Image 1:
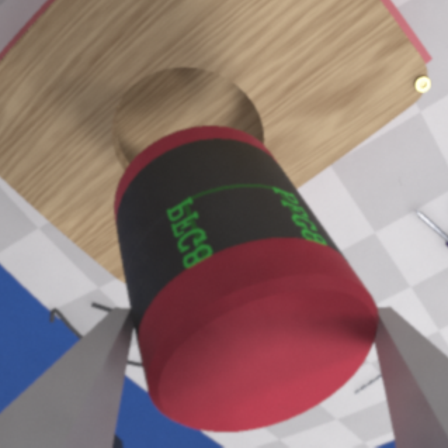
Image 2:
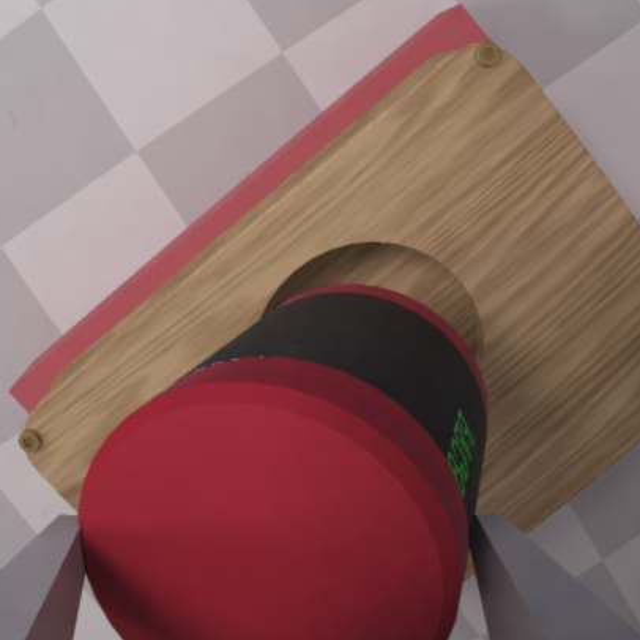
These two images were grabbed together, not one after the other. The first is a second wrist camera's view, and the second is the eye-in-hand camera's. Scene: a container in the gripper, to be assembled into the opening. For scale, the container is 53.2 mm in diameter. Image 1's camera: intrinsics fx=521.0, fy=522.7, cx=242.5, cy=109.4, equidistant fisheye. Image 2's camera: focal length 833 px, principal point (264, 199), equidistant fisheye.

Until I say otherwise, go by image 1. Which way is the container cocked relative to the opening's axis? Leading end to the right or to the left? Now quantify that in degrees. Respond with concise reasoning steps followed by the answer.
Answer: Leading end at (198, 199)
50 mm back along its center line: (247, 316)
If it were straight, that would be at (182, 318)
The difference has a component of 64.6 px to the right
At about 4.28 px/mm, that's 64.6 / 4.28 = 15.1 mm
Its tail end leans asin(15.1 / 50) = 18° that way, so its leading end points to the left
Answer: left, 18 degrees
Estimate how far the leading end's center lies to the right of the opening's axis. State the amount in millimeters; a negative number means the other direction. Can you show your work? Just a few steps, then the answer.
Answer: Leading end at (198, 199), opening at (186, 140)
Gap along the axis ≈ 37.8 mm
Pushed straight in, it lands at (206, 142)
Its miss has a component of 20.0 px to the right
Scale that way ≈ 2.68 px/mm
Offset = 20.0 / 2.68 = 7.5 mm
Answer: +7.5
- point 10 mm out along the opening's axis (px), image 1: (184, 153)
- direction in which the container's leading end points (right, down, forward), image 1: [-0.30, -0.41, 0.86]
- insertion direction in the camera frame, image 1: [0.01, -0.41, 0.91]
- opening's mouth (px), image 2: (370, 357)
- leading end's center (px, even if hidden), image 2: (357, 411)
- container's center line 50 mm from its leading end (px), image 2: (288, 521)
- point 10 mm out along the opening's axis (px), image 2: (375, 370)
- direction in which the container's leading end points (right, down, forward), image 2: [0.30, -0.09, 0.95]
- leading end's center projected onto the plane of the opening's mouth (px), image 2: (340, 354)
